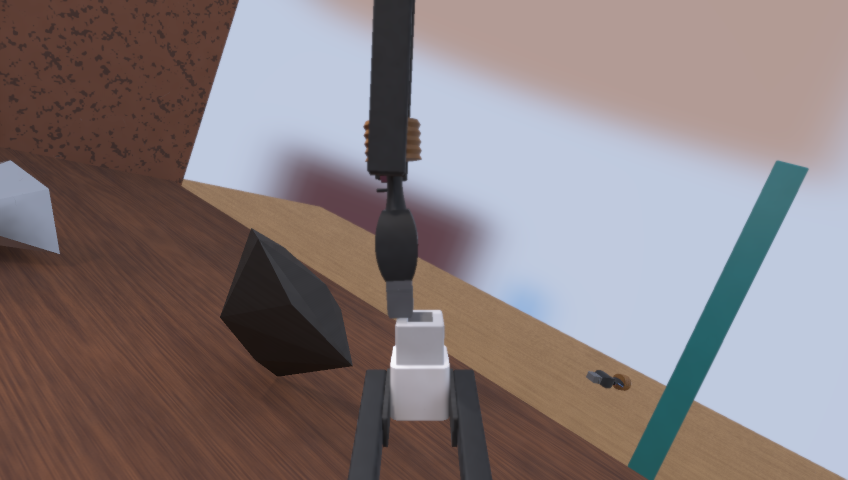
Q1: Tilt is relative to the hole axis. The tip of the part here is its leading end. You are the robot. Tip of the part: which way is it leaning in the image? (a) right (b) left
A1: a

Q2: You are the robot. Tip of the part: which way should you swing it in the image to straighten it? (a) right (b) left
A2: b

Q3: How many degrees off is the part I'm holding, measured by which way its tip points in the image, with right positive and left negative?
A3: 3°

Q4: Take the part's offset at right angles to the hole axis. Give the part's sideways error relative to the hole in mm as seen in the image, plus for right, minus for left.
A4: -5.3 mm

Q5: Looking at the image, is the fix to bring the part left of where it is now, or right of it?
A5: The fix is to bring it right.
